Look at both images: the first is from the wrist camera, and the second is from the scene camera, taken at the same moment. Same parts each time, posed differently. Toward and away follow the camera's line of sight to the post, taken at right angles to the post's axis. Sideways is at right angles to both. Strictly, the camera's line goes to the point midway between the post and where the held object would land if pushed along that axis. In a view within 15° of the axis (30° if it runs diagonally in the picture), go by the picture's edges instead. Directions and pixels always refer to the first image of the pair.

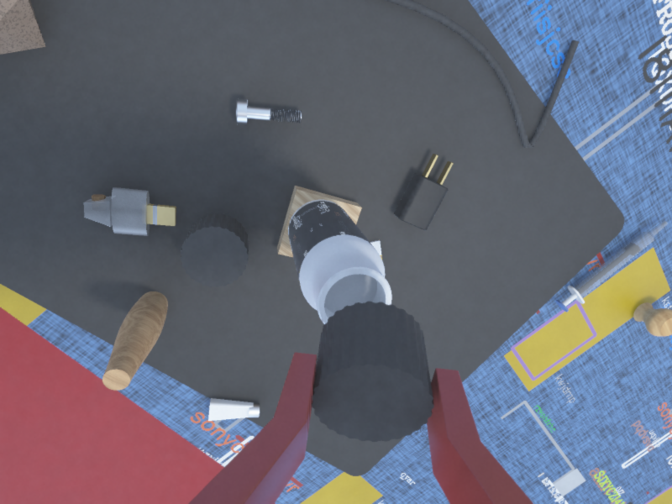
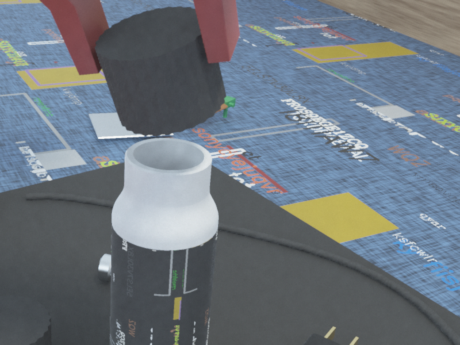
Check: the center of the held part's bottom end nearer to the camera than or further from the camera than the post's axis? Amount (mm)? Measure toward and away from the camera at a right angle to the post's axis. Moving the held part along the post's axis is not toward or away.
5.2 mm further

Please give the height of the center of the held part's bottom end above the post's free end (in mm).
22.8

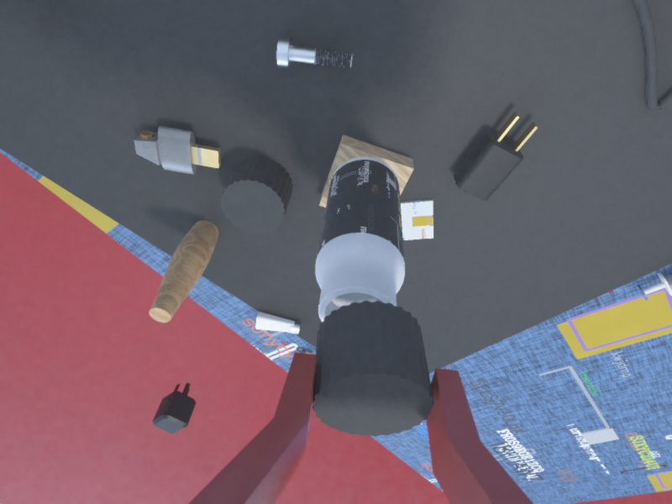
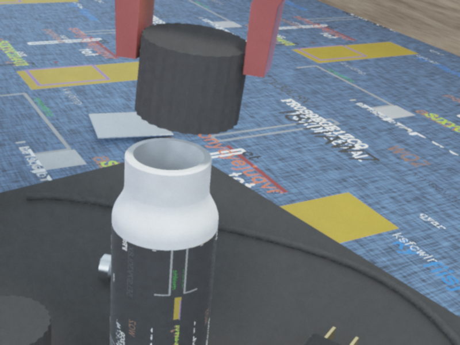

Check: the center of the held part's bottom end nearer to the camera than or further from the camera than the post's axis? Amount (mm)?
6.2 mm nearer

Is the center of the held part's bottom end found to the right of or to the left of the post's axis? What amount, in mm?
5.2 mm right

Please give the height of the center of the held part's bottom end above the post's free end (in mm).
15.8

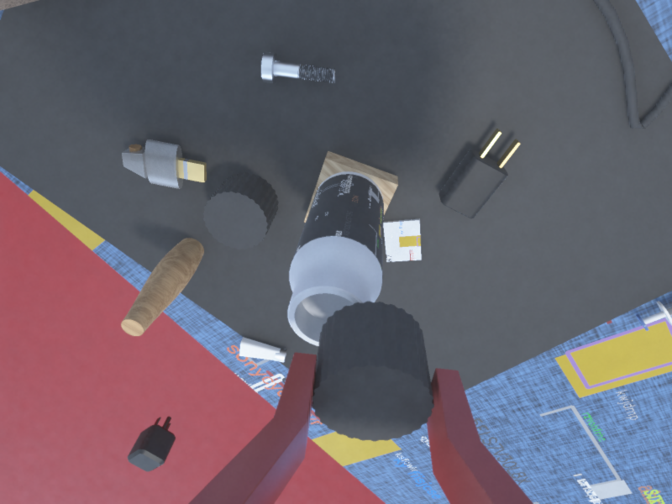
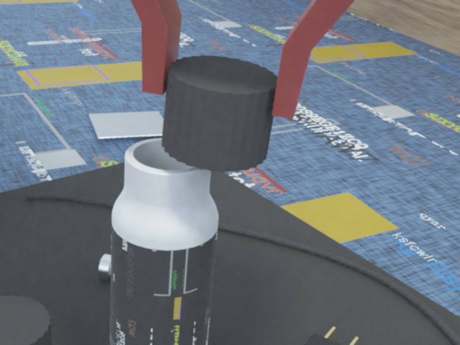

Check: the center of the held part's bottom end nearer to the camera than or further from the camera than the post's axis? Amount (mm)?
1.7 mm further

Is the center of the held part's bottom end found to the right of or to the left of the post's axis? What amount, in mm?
18.2 mm right

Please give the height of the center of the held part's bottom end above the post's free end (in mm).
6.8
